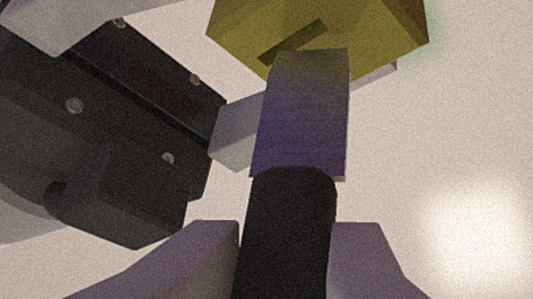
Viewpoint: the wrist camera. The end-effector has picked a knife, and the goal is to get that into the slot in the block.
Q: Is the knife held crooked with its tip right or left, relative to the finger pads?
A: Right

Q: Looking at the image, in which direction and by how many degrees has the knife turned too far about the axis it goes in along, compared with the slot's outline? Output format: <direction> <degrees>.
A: clockwise 31.3

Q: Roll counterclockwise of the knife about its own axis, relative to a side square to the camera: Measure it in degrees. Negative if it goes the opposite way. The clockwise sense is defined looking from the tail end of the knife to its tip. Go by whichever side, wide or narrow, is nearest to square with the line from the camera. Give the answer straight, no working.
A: +14.6

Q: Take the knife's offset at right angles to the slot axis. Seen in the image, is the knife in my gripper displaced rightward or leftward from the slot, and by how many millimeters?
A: Rightward, 5.2 mm

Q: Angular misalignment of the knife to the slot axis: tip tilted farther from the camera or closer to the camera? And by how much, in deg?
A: Closer, 1.5 degrees

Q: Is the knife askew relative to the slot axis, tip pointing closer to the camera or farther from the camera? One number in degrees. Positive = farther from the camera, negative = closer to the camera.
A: -1.5

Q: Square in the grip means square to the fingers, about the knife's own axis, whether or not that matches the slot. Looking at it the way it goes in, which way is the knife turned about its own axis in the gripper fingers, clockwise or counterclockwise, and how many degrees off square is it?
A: 6.3° counterclockwise

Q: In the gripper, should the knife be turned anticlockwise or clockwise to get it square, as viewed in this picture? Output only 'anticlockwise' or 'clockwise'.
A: clockwise
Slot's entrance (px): [291, 43]
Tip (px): [312, 51]
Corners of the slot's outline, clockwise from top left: [255, 57], [318, 18], [329, 29], [267, 67]
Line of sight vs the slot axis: 42.0 degrees
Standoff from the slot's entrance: 2.3 mm
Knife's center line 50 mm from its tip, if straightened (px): [295, 249]
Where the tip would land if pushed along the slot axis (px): [313, 44]
